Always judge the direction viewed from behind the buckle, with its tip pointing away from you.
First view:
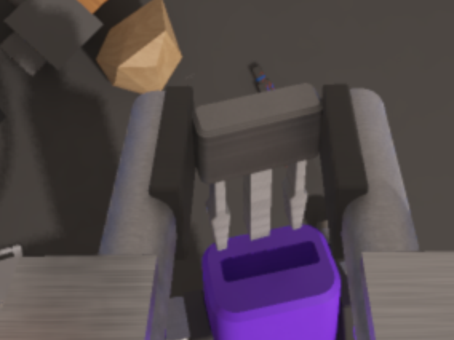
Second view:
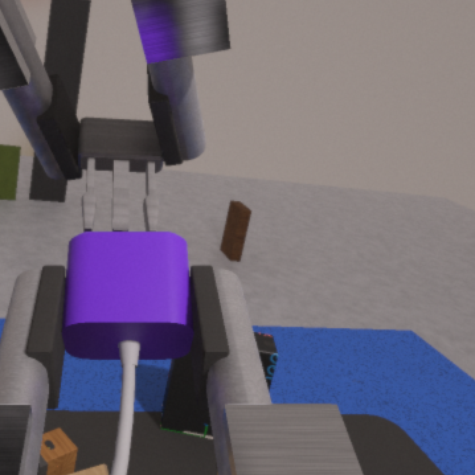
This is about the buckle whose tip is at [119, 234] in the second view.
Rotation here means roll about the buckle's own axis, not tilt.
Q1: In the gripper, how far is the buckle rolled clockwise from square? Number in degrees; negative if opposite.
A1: -18
